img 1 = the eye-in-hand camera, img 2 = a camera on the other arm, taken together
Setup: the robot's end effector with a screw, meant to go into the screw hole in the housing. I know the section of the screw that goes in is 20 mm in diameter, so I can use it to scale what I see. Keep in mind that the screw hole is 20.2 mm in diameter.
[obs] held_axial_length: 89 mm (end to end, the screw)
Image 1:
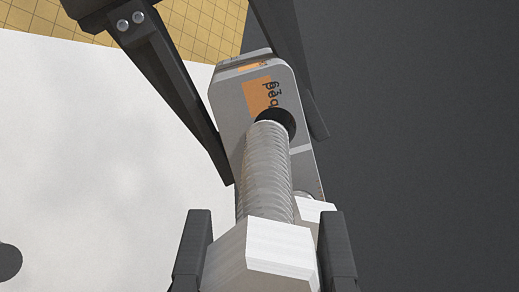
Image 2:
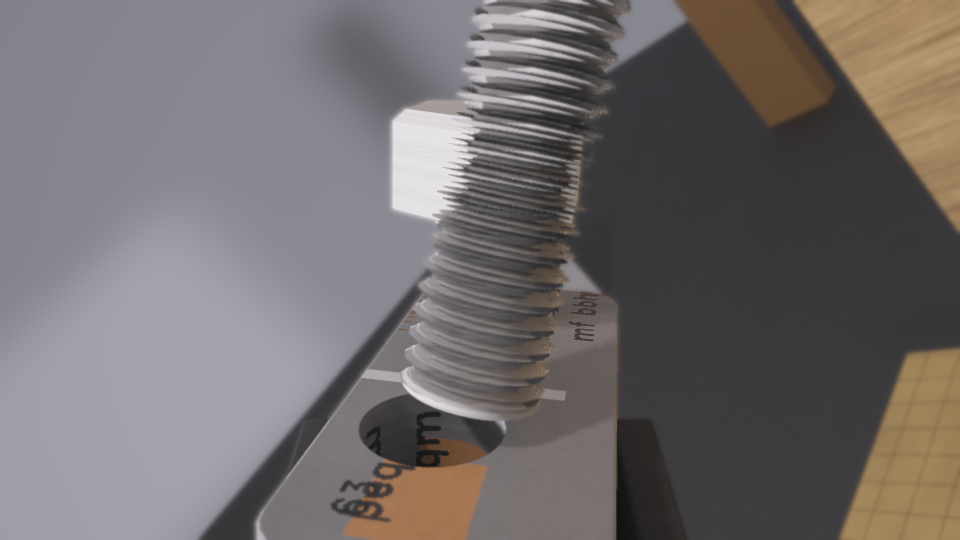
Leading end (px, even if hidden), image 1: [266, 138]
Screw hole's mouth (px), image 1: [274, 128]
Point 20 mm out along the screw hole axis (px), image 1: [279, 142]
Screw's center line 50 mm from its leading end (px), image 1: [265, 211]
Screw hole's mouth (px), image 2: [432, 426]
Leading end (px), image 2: [469, 394]
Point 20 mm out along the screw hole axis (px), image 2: [434, 289]
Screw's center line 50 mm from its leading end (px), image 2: [548, 23]
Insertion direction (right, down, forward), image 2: [-0.03, 0.95, 0.32]
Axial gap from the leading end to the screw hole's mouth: 4.5 mm
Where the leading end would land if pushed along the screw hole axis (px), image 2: [468, 423]
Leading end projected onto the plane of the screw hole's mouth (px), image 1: [266, 135]
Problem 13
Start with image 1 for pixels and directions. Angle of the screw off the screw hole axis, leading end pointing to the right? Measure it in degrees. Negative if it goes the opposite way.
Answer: 8
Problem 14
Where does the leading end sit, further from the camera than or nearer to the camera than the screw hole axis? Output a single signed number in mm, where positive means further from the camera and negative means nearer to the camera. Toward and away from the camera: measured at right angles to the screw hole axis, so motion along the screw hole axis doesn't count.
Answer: 1.9
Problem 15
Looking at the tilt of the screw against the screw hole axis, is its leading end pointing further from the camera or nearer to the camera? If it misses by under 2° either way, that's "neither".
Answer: Nearer
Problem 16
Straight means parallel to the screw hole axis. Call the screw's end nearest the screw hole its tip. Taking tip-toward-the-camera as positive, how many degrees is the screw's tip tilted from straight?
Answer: 11 degrees
